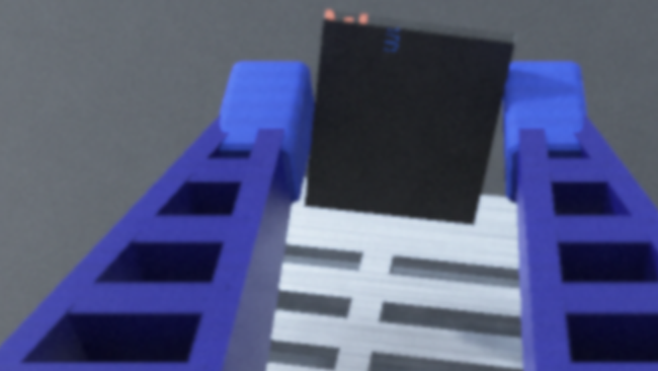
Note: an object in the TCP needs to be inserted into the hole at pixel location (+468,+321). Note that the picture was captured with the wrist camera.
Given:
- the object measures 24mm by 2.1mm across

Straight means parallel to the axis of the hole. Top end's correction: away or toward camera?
toward
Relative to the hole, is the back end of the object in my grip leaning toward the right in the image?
Yes
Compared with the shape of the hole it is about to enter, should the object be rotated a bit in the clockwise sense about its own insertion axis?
Yes
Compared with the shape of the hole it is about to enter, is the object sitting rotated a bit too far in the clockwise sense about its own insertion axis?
No
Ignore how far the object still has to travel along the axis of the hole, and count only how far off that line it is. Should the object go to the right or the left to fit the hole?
It should go to the right.
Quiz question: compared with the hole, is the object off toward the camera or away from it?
Away from it
